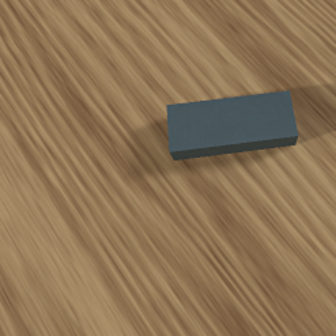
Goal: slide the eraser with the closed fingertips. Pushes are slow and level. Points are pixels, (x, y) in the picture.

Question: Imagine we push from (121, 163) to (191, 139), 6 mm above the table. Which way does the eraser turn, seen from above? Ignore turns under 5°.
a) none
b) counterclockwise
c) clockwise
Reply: a
